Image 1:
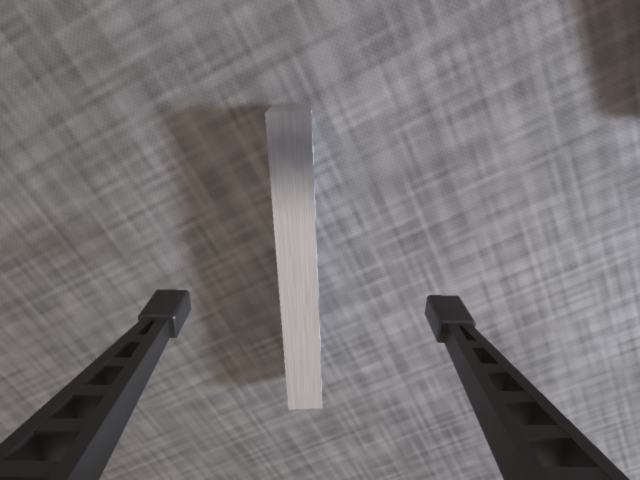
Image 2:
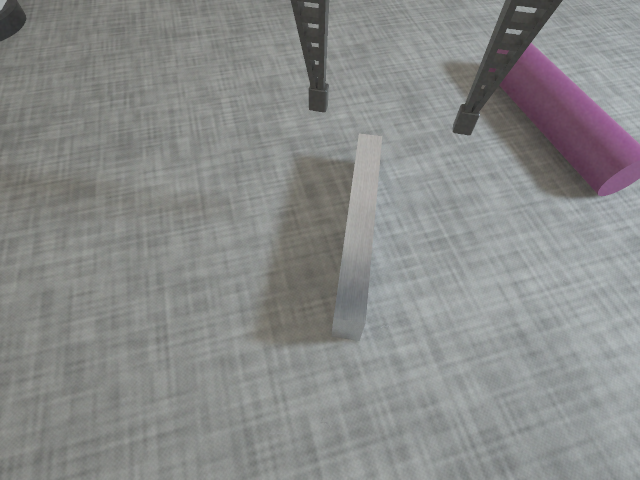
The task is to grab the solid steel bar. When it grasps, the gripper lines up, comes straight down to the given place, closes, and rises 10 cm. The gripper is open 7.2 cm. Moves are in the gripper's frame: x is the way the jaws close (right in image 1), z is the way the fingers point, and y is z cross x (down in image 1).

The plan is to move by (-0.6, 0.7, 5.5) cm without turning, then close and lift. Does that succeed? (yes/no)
no

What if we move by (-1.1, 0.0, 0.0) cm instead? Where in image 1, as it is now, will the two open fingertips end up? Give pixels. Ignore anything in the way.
(153, 299) and (389, 304)

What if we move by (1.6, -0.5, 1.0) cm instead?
(247, 272) and (467, 277)

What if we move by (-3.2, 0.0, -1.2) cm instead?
(62, 319) and (321, 324)

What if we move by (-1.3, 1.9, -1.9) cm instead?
(131, 393) and (386, 397)

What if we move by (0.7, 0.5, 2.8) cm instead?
(231, 274) and (424, 278)

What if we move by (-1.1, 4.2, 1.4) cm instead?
(180, 377) and (371, 380)

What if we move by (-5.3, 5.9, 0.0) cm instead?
(56, 439) and (259, 442)

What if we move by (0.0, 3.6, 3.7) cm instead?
(222, 328) and (393, 331)
